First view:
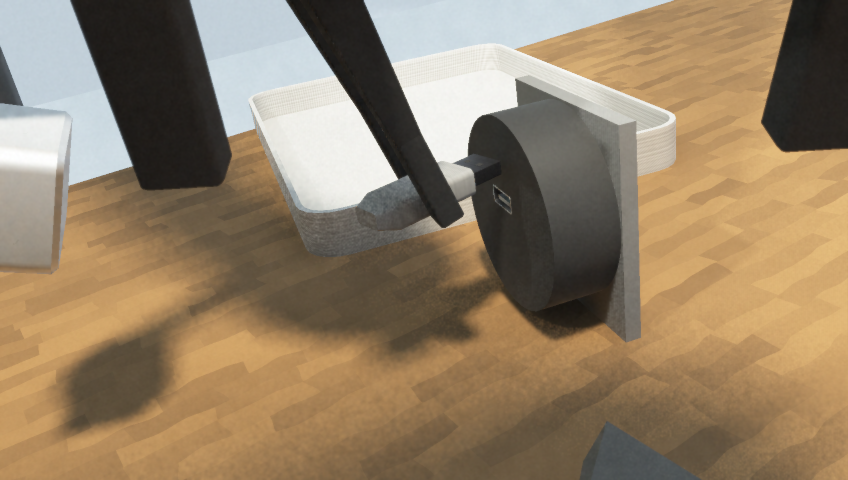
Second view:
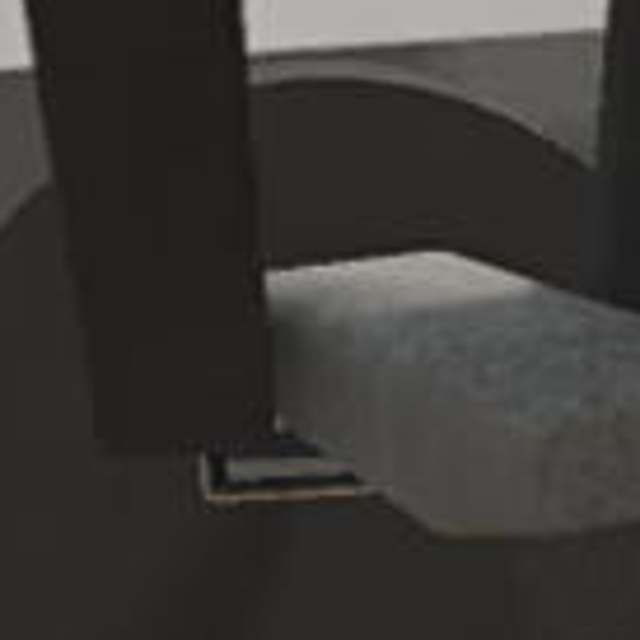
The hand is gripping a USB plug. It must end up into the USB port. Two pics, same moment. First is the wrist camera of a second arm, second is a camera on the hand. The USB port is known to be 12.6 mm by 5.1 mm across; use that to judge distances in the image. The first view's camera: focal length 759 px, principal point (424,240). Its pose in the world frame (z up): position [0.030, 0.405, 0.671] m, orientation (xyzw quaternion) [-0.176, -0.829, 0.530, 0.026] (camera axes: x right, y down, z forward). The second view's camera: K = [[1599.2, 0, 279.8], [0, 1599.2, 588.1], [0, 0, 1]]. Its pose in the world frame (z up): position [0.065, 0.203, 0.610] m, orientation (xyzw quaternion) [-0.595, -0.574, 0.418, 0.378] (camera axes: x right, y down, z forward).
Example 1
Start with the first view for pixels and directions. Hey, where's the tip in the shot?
(487,163)
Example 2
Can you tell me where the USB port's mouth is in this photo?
(502,199)
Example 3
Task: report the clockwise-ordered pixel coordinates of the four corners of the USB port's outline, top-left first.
(493,185), (509,198), (511,213), (495,200)
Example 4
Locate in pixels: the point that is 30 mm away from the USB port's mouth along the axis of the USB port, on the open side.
(412,223)
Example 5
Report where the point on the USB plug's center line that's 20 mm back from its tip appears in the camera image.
(438,186)
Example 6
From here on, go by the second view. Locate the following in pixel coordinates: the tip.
(285,295)
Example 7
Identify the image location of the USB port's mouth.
(289,459)
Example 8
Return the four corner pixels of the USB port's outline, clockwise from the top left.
(203,431), (371,421), (374,486), (209,496)
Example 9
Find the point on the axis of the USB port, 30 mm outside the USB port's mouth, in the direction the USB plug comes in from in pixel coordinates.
(288,609)
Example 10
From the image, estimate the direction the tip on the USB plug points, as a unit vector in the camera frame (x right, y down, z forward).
[-0.34, -0.33, 0.88]
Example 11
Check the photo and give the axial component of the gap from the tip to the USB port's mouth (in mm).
3.6 mm
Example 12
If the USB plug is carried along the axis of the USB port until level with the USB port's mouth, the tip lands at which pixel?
(285,286)
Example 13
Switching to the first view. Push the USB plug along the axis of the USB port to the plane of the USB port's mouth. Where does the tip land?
(498,160)
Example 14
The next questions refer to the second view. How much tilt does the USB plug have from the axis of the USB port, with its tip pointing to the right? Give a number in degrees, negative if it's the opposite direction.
-20.3
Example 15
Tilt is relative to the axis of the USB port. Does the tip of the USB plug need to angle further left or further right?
Further right
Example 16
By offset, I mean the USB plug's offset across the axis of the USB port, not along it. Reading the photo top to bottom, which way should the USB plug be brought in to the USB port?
Toward the bottom
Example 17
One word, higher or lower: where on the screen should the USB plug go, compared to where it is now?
lower
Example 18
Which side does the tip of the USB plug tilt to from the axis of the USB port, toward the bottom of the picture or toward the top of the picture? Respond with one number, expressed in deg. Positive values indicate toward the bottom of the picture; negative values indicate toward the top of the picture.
1.0
